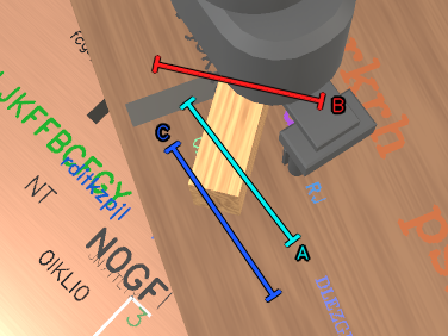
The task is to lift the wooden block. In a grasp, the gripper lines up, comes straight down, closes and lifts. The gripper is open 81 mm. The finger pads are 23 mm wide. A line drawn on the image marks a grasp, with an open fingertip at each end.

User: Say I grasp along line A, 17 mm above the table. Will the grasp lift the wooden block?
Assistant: Yes.
